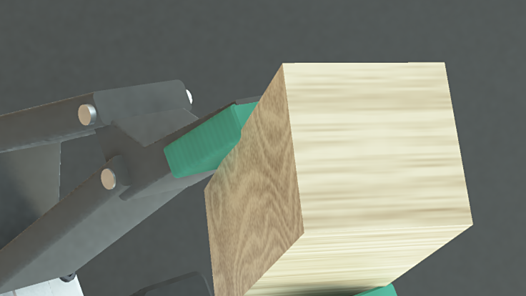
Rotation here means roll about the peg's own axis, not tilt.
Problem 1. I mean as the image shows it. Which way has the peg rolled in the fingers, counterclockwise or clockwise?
Clockwise
